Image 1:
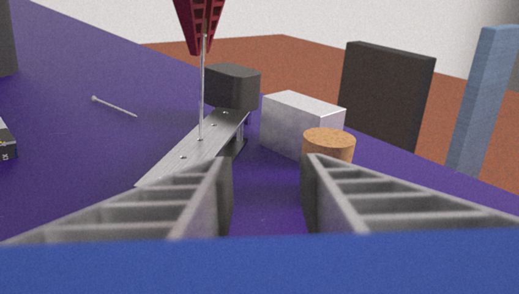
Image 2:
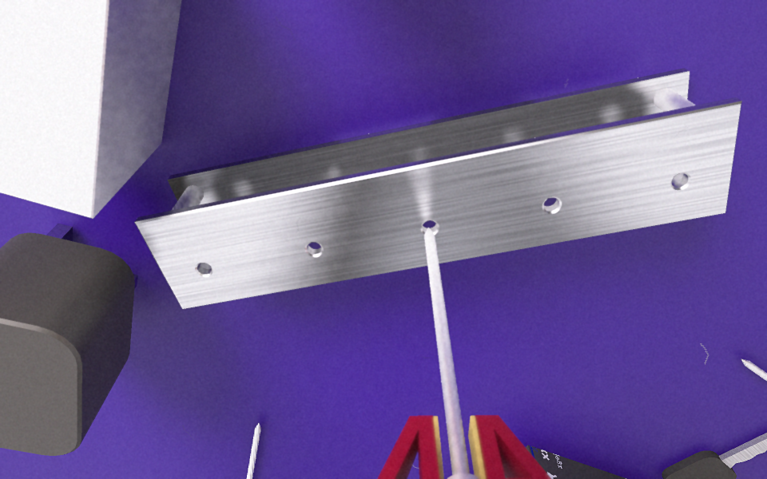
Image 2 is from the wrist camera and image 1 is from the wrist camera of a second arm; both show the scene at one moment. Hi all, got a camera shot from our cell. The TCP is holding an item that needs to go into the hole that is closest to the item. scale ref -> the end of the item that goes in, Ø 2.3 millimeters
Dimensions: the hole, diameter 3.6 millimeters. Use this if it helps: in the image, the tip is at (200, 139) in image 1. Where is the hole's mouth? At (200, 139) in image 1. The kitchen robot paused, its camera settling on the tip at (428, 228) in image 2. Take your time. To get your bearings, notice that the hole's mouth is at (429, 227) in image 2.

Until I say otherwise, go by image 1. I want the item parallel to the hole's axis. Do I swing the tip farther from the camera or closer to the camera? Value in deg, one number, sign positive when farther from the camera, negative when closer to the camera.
0.1
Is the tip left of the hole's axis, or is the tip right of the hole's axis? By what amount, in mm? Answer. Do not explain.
right, 0.2 mm
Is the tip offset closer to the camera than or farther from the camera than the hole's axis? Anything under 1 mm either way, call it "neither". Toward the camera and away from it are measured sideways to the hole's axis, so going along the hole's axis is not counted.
neither
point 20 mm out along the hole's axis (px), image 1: (200, 110)
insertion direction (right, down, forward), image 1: [-0.07, 0.91, 0.40]
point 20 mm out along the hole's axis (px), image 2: (437, 279)
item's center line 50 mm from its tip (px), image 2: (450, 396)
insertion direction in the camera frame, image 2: [0.00, -0.54, 0.84]
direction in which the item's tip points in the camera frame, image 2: [0.00, -0.54, 0.84]
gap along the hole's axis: 0.2 mm
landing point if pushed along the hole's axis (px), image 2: (428, 227)
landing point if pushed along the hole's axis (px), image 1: (200, 139)
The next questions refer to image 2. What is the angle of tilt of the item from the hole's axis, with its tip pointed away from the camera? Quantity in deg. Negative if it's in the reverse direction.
-0.1
